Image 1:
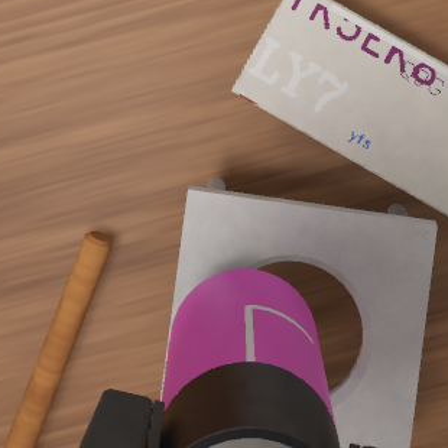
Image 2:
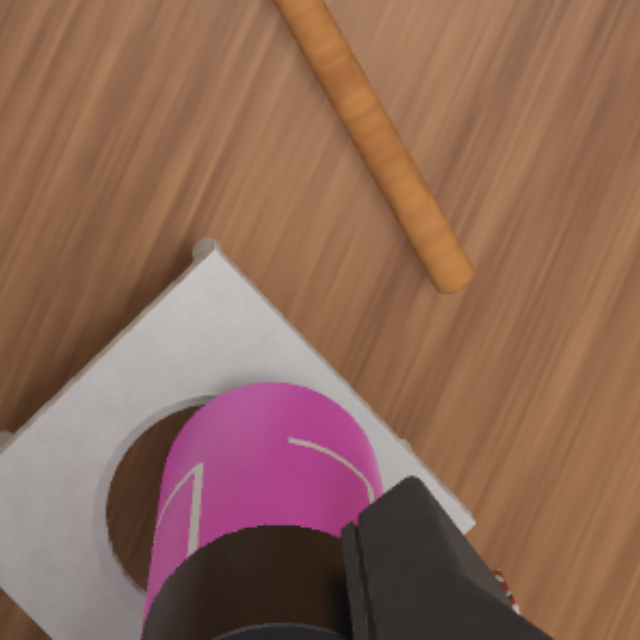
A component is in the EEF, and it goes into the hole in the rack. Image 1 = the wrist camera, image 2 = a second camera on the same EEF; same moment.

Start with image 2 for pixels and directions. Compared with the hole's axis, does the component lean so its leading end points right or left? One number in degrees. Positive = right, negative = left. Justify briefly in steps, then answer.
Leading end at [271, 489]
30 mm back along its center line: [275, 606]
If it were straight, that would be at [292, 602]
The difference has a component of 17.2 px left
At about 7.87 px/mm, that's 17.2 / 7.87 = 2.2 mm
Its rear end leans asin(2.2 / 30) = 4° that way, so its leading end points right
Final answer: 4

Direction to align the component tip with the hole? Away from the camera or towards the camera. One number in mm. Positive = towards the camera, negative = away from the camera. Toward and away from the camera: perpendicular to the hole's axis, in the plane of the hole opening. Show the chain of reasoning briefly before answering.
Image 2: leading end at [271, 489], hole at [214, 516]
Image 1: leading end at [243, 340], hole at [290, 336]
Let g be the gap along the axis, d the offset away from image 2's camera, and s the offset to the right in image 2
s ≈ 9.1 mm
In image 2 it looks -2.6 mm out along the axis: 0.45 g + 0.89 d - 0.04 s = -2.6
In image 1 it looks 0.8 mm out along the axis: 0.4 g - 0.66 d - 0.64 s = 0.8
Solving: g = 6.8 mm, d = -5.9 mm
Final answer: -5.9

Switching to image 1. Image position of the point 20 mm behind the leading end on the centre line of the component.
[245, 389]

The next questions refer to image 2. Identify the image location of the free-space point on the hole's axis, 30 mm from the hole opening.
[224, 629]

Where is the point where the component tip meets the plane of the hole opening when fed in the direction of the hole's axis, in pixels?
[267, 469]

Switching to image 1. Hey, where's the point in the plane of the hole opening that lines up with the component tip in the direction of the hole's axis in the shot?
[244, 327]

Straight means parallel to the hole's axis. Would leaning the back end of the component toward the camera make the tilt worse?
No

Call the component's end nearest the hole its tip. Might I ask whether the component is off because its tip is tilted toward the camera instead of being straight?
Yes
